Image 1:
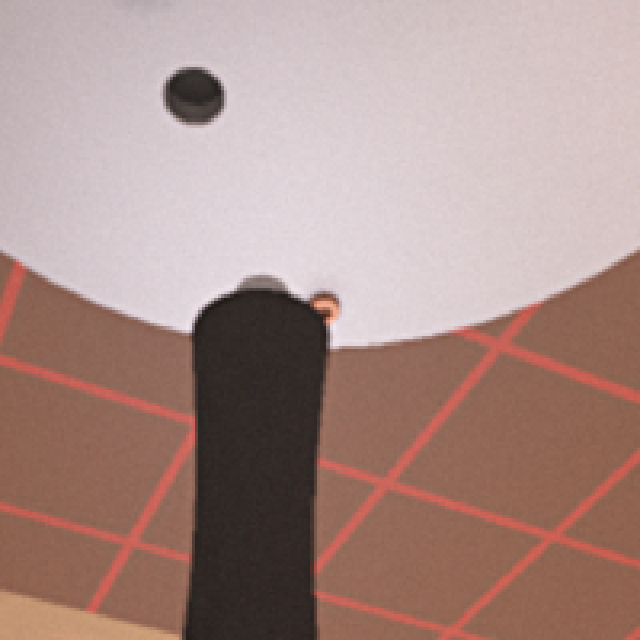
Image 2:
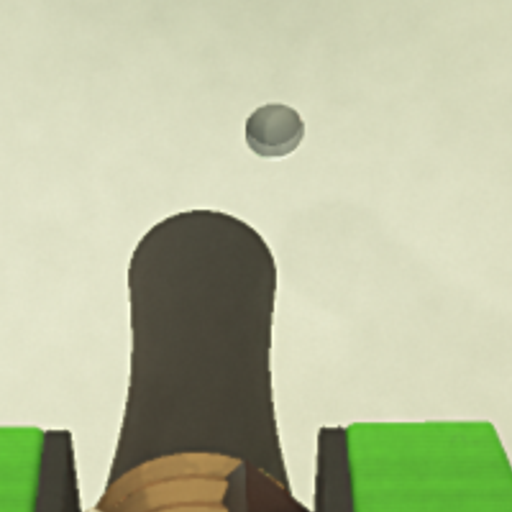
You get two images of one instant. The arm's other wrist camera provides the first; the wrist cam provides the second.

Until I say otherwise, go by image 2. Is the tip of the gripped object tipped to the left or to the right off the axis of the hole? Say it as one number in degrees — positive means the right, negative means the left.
0
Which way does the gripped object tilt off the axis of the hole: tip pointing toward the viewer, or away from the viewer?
Away
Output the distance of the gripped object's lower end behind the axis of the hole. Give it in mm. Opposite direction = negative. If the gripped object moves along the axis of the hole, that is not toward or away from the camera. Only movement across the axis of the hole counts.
-0.7
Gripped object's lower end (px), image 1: (262, 294)
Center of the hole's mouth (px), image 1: (194, 97)
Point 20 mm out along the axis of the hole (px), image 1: (187, 213)
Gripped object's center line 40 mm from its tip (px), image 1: (250, 628)
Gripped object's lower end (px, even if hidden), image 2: (202, 257)
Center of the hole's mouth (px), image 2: (274, 132)
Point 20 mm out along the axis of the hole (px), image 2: (281, 210)
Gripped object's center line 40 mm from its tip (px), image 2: (198, 464)
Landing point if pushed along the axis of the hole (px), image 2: (204, 130)
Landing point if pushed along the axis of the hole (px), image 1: (265, 109)
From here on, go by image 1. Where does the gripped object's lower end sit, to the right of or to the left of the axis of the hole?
Right
